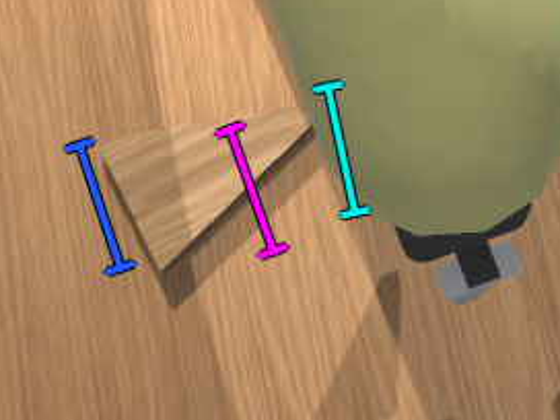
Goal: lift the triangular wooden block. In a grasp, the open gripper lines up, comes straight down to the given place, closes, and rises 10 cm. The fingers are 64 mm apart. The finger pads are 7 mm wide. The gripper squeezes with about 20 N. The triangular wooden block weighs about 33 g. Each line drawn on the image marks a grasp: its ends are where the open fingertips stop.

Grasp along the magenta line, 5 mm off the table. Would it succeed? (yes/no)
no
